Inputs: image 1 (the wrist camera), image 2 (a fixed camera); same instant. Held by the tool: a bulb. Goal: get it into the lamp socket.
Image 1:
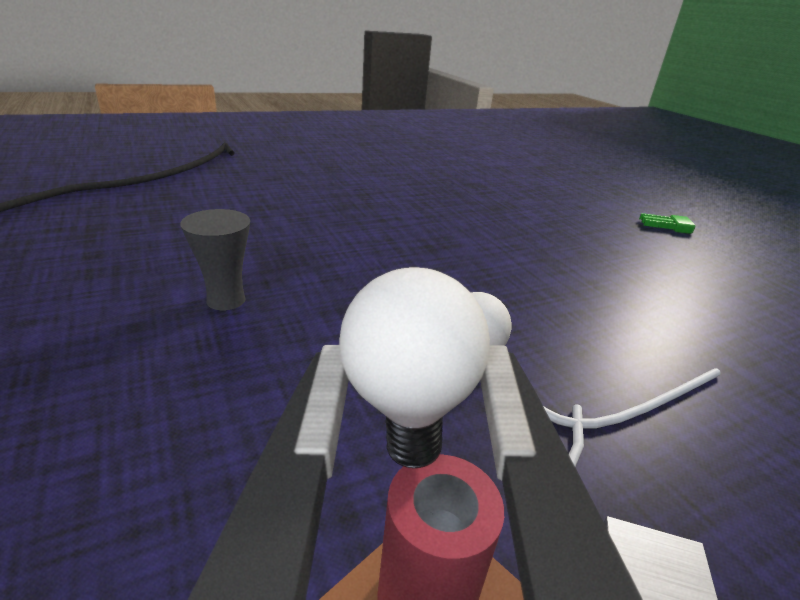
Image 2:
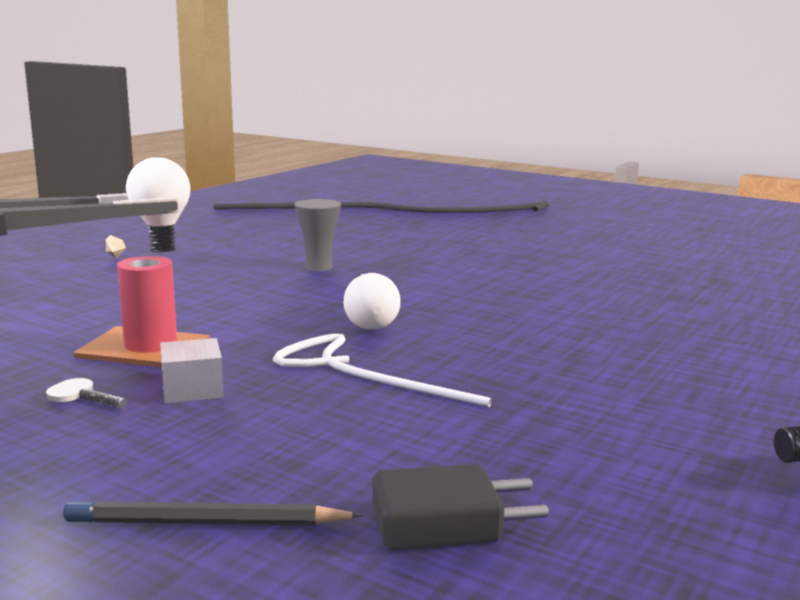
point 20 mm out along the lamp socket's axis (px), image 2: (141, 225)

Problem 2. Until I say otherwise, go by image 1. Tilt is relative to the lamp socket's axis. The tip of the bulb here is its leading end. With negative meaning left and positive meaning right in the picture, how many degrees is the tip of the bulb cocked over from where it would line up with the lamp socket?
6°

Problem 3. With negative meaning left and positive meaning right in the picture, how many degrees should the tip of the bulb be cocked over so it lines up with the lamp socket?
-6°
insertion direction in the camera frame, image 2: [-0.01, 0.95, 0.30]
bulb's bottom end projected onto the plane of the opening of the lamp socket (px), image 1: (412, 456)
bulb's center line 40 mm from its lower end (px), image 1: (414, 312)

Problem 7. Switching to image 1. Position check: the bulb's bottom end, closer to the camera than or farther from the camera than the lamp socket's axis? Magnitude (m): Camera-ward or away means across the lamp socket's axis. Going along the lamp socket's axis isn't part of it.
farther, 0.0106 m

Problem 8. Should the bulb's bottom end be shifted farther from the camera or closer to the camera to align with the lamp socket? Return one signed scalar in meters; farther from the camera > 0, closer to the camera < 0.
-0.0106
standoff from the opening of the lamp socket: 0.0035 m
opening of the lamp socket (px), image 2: (144, 263)

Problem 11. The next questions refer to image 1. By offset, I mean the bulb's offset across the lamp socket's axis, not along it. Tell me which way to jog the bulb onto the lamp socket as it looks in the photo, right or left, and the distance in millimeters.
Right, 9.6 millimeters
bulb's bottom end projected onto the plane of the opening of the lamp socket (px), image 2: (163, 256)
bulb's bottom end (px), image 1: (414, 447)
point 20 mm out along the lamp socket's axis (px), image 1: (458, 442)
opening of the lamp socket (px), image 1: (445, 501)
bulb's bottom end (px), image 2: (163, 250)
